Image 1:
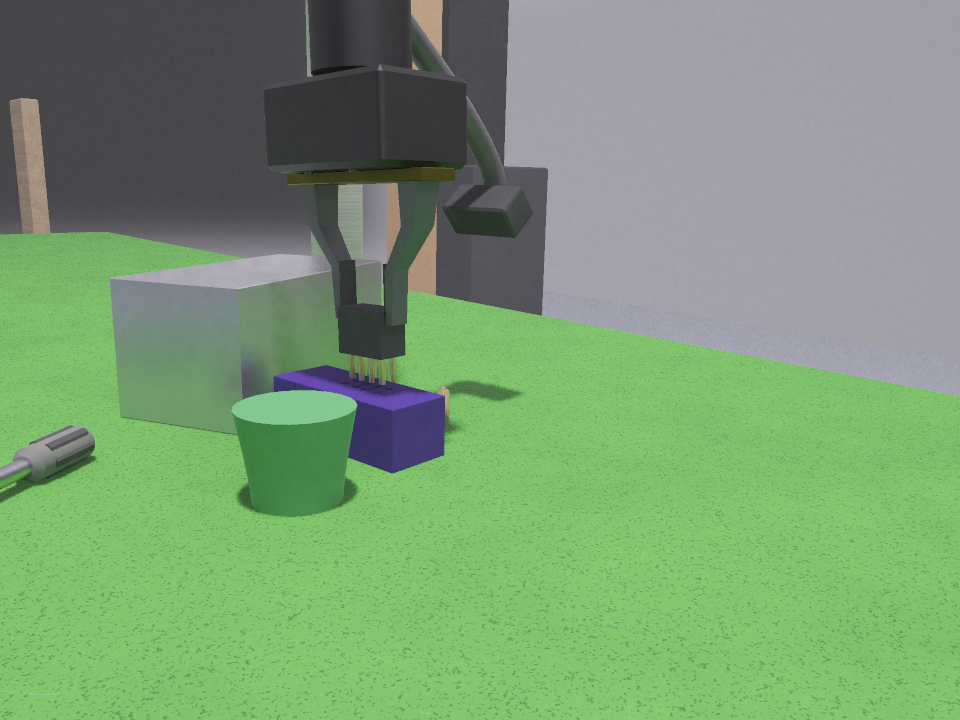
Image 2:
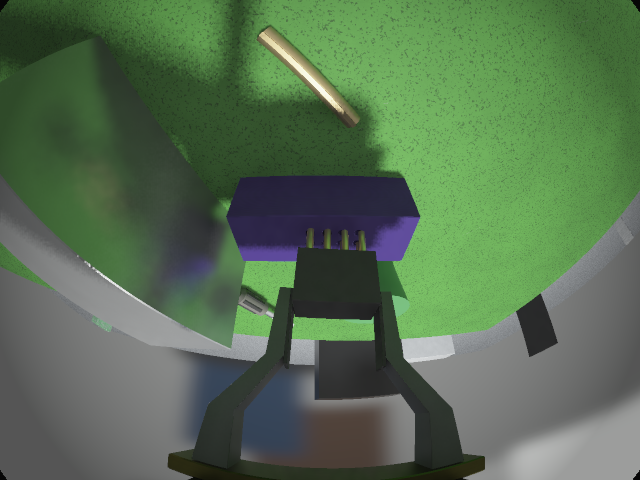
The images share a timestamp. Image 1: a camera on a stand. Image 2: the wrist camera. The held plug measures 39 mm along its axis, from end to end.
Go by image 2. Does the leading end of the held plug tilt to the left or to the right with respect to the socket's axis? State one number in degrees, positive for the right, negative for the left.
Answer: 2.6

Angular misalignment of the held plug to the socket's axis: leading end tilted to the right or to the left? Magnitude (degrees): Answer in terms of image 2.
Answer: 2.6 degrees right

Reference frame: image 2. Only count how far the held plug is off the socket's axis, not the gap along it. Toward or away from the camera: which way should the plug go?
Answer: Away from the camera
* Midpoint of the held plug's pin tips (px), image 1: x=372, y=379
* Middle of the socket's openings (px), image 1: x=366, y=386
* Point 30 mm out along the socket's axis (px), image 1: x=365, y=329
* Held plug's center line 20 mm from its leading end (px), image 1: x=371, y=342
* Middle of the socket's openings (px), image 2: x=334, y=238
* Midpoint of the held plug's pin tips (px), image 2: x=335, y=236
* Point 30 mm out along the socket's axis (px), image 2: x=337, y=291
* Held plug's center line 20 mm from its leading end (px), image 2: x=335, y=272
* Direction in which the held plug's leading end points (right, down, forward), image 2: [0.04, -0.77, 0.64]
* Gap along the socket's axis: 2.6 mm
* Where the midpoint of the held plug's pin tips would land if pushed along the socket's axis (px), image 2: x=335, y=232
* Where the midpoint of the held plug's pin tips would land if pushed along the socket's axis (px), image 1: x=372, y=384
